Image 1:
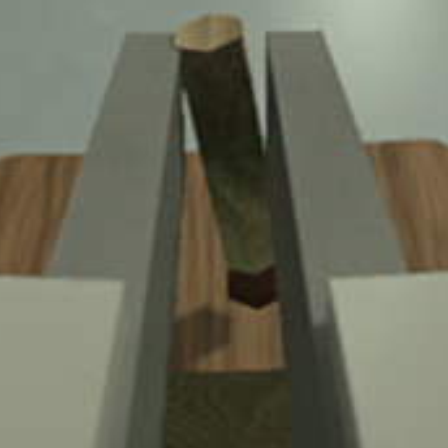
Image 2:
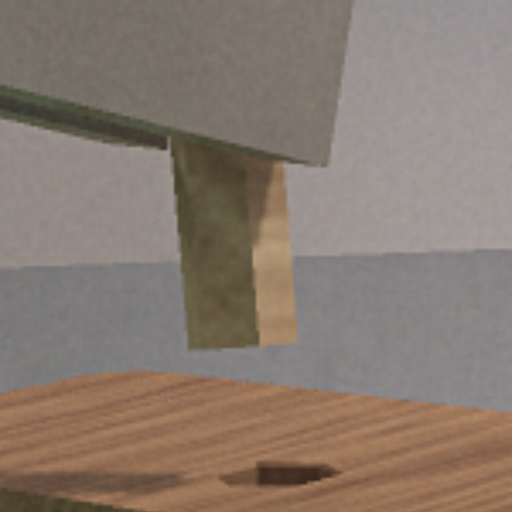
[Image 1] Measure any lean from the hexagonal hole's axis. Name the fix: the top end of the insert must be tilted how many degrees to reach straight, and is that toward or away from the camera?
5 degrees toward the camera
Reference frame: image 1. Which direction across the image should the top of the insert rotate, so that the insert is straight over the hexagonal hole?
Right
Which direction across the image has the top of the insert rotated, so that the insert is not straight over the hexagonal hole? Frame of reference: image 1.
Left
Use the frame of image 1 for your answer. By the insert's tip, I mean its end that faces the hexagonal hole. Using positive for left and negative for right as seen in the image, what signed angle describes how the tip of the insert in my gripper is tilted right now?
-7°
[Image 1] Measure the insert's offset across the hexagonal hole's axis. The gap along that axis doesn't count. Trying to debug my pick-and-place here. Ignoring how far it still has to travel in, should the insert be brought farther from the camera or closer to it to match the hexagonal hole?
Farther
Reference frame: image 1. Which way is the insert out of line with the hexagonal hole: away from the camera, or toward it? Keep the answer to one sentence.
It is out of line toward the camera.
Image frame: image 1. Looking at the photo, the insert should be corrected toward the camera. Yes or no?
No
